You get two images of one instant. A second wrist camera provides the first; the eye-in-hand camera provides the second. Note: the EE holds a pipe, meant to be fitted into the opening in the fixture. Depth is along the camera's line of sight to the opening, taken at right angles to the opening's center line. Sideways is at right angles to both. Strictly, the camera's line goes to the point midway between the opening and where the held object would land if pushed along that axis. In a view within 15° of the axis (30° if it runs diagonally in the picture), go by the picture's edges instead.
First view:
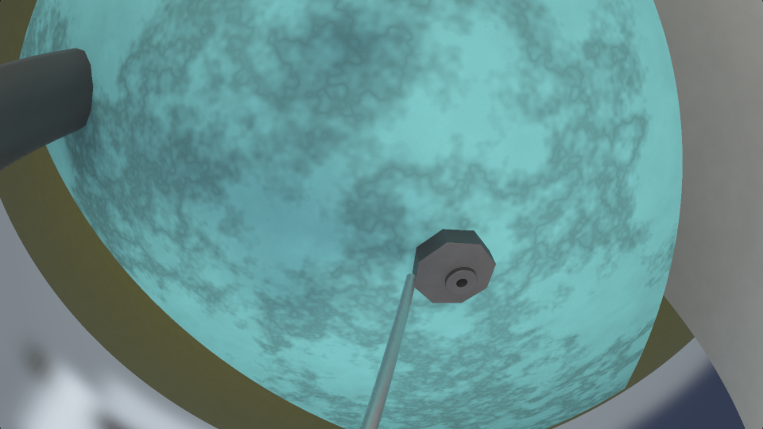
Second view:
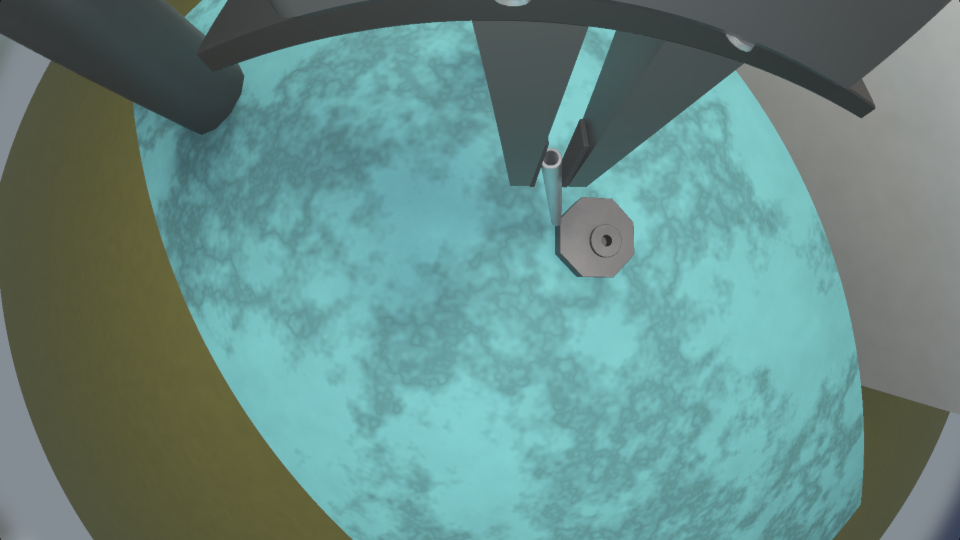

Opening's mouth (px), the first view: [461, 282]
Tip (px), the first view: [411, 277]
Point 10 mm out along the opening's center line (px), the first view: [465, 293]
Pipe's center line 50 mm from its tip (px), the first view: [393, 347]
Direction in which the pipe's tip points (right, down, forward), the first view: [0.24, -0.45, 0.86]
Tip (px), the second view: [556, 221]
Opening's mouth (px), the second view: [606, 240]
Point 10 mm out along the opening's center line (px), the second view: [612, 239]
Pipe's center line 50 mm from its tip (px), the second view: [555, 204]
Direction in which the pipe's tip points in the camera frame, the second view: [0.23, 0.01, 0.97]
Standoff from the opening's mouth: 8 mm
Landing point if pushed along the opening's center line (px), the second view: [553, 222]
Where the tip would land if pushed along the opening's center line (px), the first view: [410, 269]
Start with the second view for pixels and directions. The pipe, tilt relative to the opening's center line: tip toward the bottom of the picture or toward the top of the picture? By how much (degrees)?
Down, 5 degrees
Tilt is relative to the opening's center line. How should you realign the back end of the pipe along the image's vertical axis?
Tilt it down
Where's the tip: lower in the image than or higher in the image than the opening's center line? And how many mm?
Higher, 23 mm
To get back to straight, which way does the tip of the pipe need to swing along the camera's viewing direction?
Toward the camera
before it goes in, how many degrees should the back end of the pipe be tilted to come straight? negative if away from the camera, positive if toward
-12°
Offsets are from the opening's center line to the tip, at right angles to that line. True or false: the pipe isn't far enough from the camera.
True
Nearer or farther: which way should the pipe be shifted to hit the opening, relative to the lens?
Farther
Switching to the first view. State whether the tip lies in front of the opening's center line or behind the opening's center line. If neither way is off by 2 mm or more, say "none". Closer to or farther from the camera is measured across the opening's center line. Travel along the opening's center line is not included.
In front
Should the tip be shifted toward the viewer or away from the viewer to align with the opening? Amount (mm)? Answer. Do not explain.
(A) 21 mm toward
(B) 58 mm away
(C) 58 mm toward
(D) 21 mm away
D
